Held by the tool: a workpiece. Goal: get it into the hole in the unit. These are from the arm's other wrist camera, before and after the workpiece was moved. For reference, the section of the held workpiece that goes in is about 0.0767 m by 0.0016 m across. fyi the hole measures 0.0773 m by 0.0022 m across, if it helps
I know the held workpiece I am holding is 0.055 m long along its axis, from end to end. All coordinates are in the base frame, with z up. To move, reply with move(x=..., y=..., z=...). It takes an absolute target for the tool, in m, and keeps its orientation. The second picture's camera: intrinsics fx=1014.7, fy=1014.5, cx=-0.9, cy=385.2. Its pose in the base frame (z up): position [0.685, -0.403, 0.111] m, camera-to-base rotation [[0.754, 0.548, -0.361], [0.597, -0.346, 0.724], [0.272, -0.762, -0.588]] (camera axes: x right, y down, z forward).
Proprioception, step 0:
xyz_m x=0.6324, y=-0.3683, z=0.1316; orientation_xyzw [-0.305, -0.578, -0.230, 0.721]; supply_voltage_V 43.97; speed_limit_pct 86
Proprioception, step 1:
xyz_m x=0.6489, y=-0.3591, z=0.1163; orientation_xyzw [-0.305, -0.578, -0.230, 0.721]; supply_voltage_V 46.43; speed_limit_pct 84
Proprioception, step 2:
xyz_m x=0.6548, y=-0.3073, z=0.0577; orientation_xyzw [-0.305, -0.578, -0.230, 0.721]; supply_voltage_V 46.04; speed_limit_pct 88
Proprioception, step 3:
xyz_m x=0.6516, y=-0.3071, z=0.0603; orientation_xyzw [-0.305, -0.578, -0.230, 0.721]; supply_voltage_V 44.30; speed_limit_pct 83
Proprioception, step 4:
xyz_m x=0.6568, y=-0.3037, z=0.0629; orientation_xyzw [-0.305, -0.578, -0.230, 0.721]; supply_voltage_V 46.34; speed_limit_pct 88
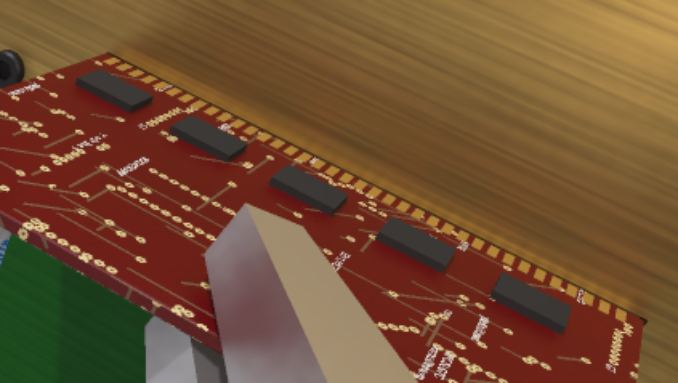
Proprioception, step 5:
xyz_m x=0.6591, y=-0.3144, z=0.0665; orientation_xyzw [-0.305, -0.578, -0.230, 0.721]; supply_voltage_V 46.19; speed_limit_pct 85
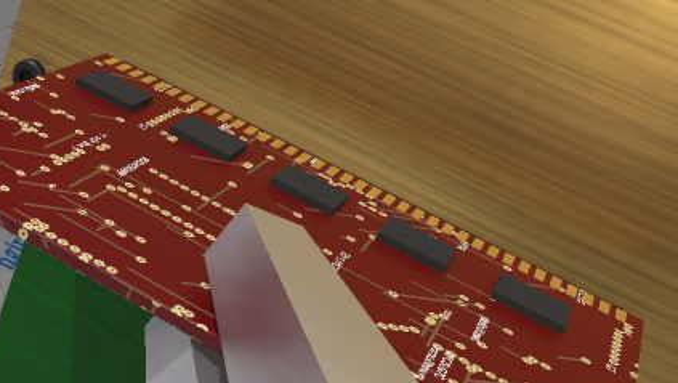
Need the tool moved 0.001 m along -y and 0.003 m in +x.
move(x=0.6621, y=-0.3154, z=0.0665)

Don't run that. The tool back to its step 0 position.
move(x=0.6324, y=-0.3683, z=0.1316)
